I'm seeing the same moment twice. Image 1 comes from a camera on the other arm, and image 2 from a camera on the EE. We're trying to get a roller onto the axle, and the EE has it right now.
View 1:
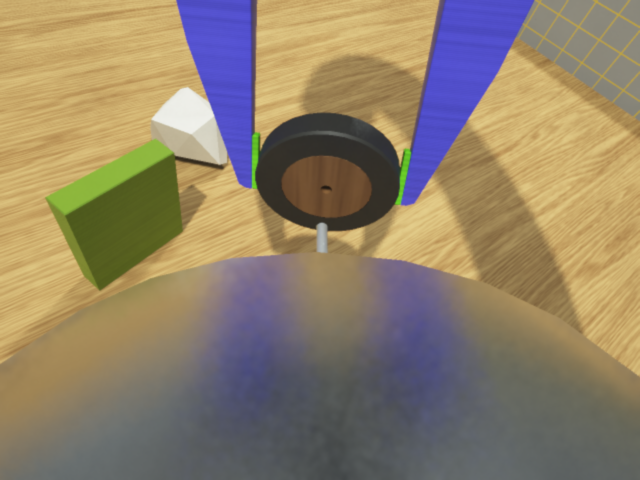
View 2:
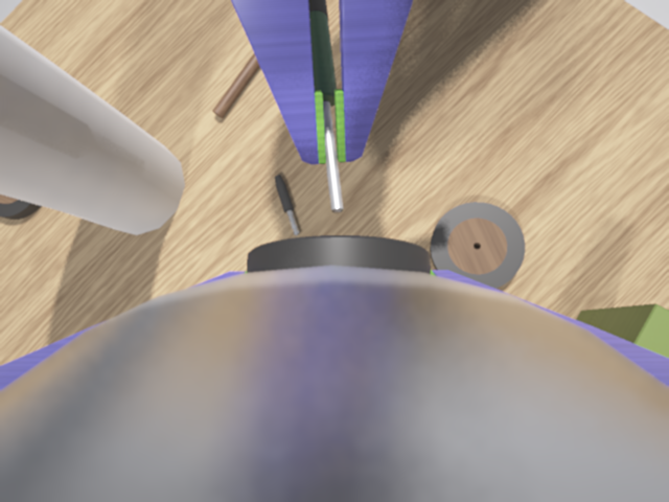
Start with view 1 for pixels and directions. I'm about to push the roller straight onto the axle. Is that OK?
Not yet. Tilt the roller's tail end 6° to the left, pivoting on its leading end. Move the roller 1.8 mm to the left and 2.5 mm away from the viewer. Then guide it straight on.

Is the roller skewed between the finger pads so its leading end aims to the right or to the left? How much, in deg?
0°
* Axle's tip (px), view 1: [321, 224]
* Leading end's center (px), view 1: [326, 189]
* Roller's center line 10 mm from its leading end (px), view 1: [328, 170]
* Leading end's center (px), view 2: [338, 256]
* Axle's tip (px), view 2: [337, 212]
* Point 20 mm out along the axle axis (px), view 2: [345, 274]
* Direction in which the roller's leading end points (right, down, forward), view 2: [0.00, -0.98, 0.20]
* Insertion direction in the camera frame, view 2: [-0.11, -0.97, 0.20]
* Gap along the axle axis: 14.5 mm
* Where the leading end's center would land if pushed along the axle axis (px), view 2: [332, 210]
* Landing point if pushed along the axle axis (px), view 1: [326, 220]
